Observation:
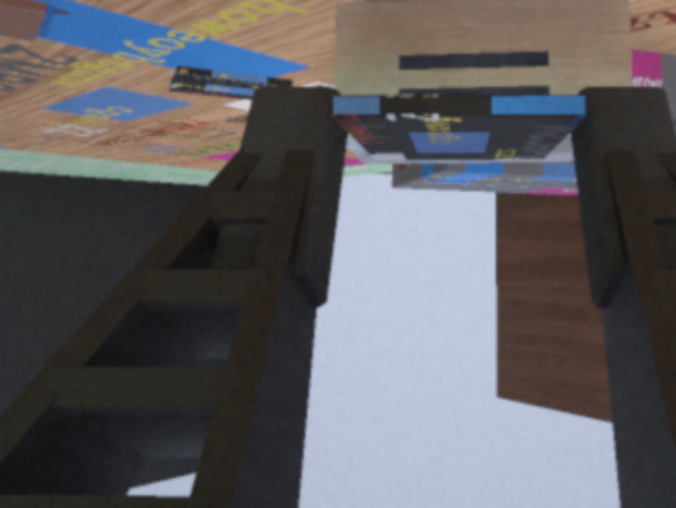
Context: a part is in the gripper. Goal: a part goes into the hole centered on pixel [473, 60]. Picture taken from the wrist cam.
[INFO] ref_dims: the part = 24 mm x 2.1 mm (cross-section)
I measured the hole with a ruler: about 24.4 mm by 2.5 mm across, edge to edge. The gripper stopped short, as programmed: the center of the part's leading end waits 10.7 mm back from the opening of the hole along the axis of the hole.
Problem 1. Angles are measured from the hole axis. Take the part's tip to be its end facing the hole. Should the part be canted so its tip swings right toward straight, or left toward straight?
Right

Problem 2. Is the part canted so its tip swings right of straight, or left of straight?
Left

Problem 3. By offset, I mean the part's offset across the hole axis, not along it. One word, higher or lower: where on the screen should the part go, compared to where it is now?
higher

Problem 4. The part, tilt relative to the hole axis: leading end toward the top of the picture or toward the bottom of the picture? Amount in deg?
up, 1°

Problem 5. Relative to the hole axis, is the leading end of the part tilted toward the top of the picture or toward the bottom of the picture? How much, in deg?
up, 1°

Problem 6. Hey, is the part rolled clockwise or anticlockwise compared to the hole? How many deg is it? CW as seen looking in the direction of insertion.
0°
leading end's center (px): x=459, y=152
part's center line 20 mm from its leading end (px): x=459, y=127
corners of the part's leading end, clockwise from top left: x=375, y=145, x=543, y=145, x=543, y=159, x=375, y=159
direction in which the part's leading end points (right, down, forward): [0.00, 0.11, 0.99]
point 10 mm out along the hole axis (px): x=468, y=41
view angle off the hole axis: 17°
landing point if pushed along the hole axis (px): x=465, y=162
